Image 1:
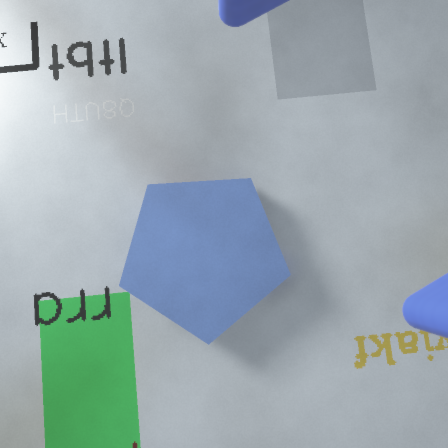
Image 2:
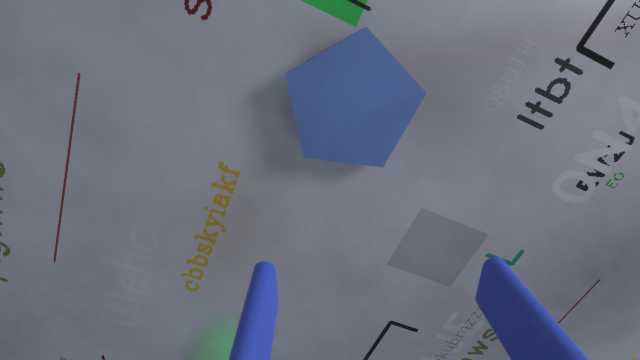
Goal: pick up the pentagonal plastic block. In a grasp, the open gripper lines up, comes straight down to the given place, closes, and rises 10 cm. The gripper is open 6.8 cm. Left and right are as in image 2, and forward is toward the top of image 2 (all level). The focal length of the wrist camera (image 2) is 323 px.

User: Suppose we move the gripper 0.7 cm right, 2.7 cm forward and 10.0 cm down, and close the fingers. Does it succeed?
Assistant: No

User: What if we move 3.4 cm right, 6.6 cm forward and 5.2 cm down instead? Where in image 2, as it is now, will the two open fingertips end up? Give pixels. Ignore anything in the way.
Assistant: (366, 66) and (532, 63)

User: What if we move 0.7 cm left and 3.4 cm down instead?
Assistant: (270, 229) and (425, 226)

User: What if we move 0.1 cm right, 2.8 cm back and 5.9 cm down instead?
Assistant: (294, 249) and (419, 246)

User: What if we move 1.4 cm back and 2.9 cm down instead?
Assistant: (286, 262) and (440, 259)
